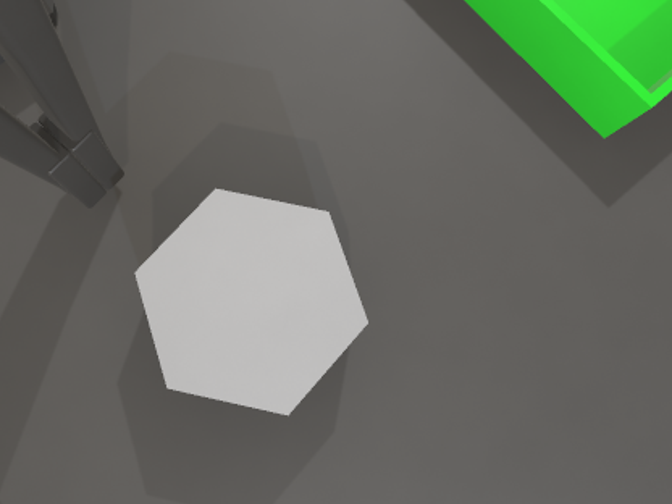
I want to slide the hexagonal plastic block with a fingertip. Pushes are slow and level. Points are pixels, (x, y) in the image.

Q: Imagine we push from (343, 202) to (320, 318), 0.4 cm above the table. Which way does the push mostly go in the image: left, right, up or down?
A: down

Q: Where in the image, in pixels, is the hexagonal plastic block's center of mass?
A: (251, 302)

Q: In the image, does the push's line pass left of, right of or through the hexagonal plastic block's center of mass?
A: Right of it

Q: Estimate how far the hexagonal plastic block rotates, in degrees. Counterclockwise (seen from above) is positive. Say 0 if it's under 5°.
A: -36
